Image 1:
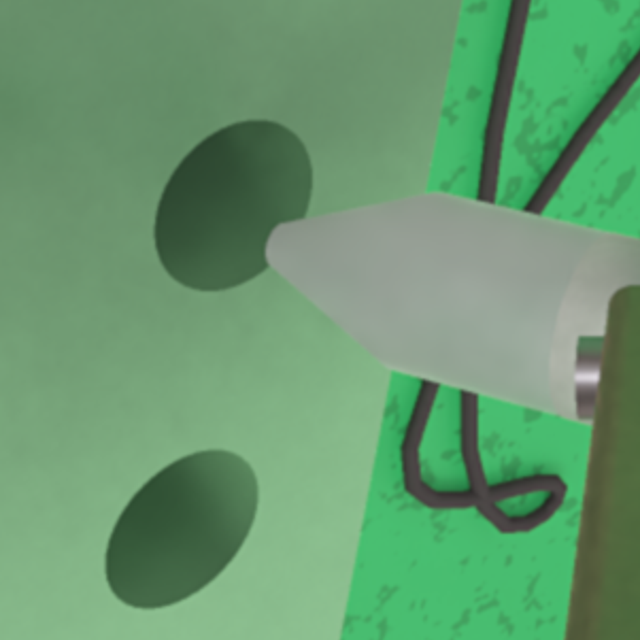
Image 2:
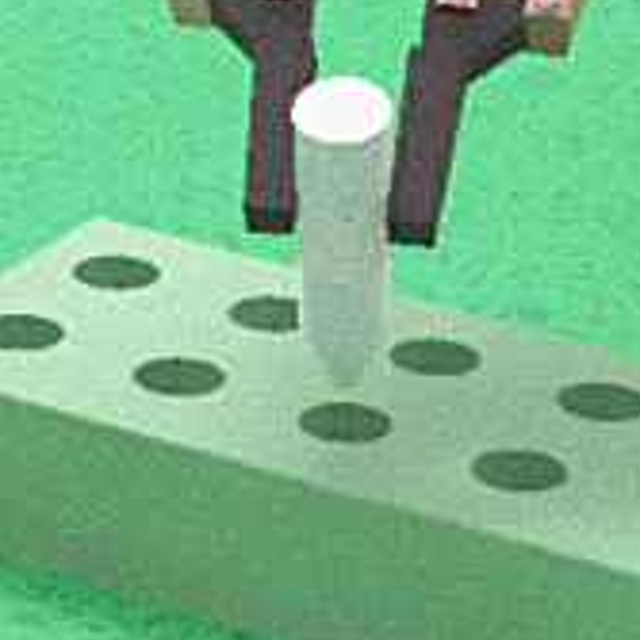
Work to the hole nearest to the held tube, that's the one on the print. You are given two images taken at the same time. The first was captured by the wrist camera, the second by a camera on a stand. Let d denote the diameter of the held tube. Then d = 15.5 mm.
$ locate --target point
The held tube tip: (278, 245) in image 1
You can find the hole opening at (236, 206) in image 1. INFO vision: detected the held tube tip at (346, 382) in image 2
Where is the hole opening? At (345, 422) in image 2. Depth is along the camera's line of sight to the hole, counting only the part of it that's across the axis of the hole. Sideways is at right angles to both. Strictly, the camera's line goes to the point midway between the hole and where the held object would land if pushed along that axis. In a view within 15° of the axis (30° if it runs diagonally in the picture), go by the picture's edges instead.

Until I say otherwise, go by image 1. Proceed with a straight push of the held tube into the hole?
No. Swing the held tube's tail end 16 deg down in the image and 13 deg closer to the camera, pivoting on its tip. Move the held tube 0.8 mm up in the image. Then slide it straight in.

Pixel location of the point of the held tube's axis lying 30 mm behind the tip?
(590, 325)

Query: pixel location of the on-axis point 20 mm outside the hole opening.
(378, 297)

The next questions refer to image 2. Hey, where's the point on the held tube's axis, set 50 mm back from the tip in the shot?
(343, 159)

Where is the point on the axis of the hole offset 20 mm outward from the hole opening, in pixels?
(351, 315)

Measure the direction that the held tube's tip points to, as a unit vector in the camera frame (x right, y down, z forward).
[0.01, 0.64, 0.77]

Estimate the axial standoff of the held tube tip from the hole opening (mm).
7.2 mm

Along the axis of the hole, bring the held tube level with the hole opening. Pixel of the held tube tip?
(344, 420)

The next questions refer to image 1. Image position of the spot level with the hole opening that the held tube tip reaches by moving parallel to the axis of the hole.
(230, 213)

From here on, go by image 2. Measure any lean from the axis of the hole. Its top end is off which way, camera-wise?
Toward the camera.

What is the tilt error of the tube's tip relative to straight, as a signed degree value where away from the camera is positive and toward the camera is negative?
+20°
